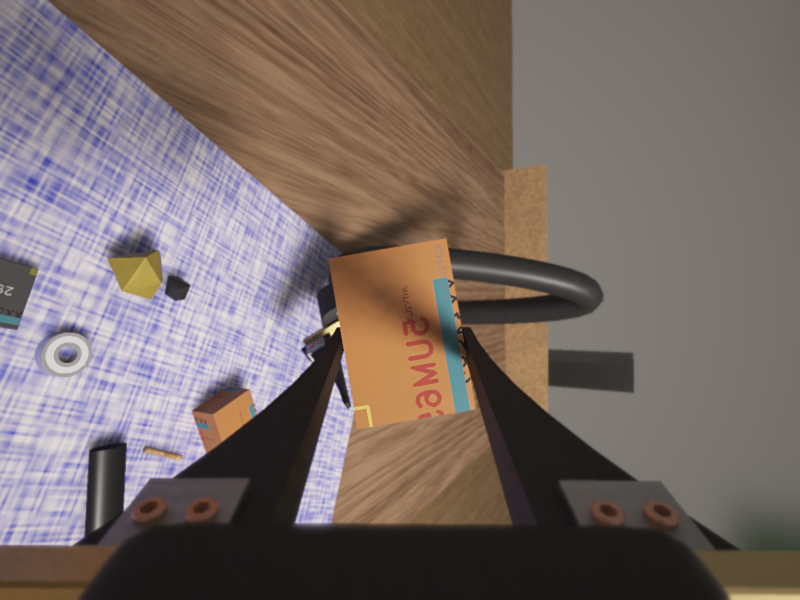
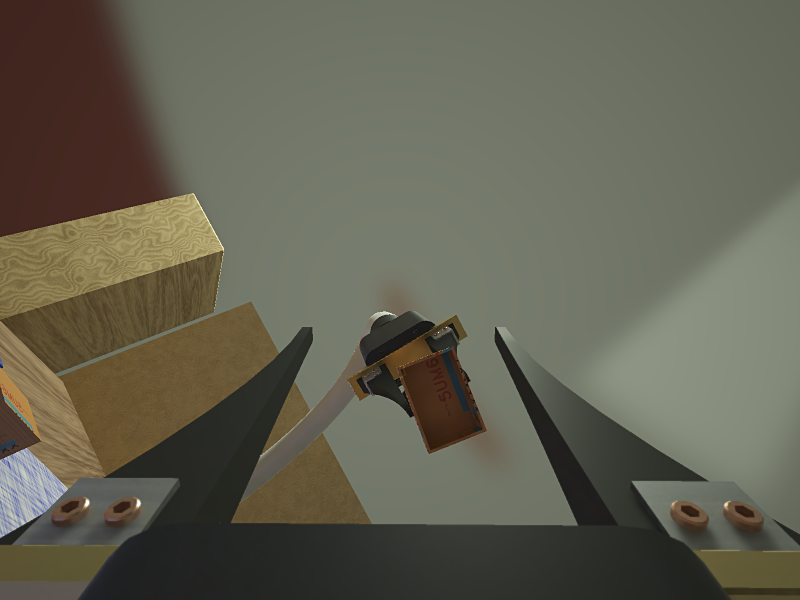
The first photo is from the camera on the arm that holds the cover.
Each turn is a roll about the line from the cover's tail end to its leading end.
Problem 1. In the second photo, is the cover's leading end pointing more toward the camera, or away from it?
Toward
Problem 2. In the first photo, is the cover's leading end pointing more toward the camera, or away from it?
Away
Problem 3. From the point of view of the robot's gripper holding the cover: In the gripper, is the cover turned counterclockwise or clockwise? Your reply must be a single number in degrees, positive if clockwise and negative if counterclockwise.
-10
